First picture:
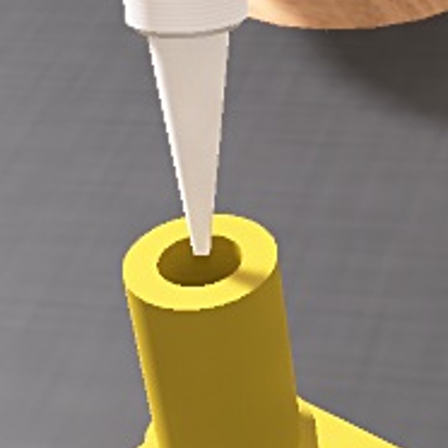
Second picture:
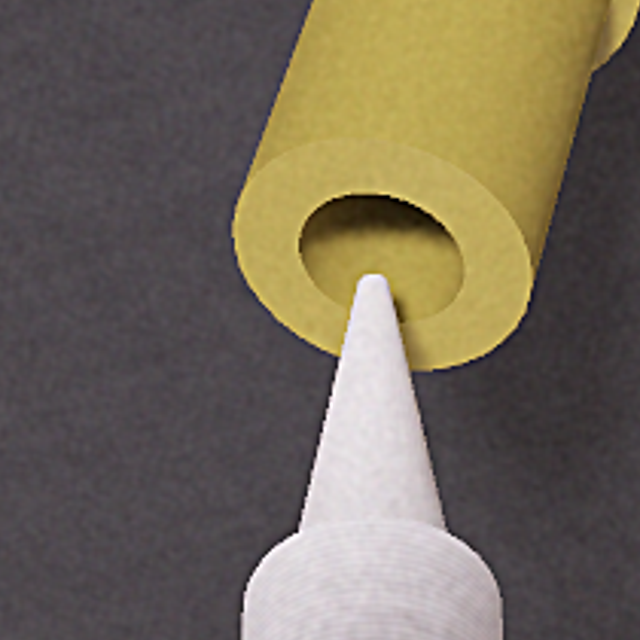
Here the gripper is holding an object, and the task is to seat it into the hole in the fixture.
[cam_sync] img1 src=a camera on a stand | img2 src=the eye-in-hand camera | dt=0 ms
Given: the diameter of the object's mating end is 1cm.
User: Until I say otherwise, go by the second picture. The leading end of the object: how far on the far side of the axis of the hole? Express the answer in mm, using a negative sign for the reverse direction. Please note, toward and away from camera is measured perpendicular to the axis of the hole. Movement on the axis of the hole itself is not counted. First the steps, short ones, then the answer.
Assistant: The second picture: tip at [373, 287], hole at [381, 259]
The first picture: tip at [201, 252], hole at [199, 260]
Let g be the gap along the axis, d the offset away from the second picture's camera, and s the offset to the right in the second picture
s ≈ 0.1 mm
In the second picture it looks 1.8 mm out along the axis: 0.7 g + 0.71 d = 1.8
In the first picture it looks 0.9 mm out along the axis: 0.8 g - 0.55 d + 0.24 s = 0.9
Solving: g = 1.7 mm, d = 0.9 mm
Answer: 0.9
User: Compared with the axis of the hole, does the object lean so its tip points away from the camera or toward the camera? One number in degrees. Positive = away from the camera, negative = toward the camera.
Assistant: 10
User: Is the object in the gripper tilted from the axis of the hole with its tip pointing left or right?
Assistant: Left
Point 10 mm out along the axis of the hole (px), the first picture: [188, 194]
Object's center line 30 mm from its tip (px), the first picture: [187, 17]
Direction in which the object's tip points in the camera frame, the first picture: [0.04, 0.94, 0.35]
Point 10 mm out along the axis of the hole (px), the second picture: [345, 370]
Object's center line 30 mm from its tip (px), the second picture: [372, 610]
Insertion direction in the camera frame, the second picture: [0.22, -0.80, 0.55]
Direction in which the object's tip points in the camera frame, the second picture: [0.00, -0.75, 0.67]
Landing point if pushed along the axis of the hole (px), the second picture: [379, 269]
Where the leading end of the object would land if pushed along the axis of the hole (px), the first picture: [203, 263]
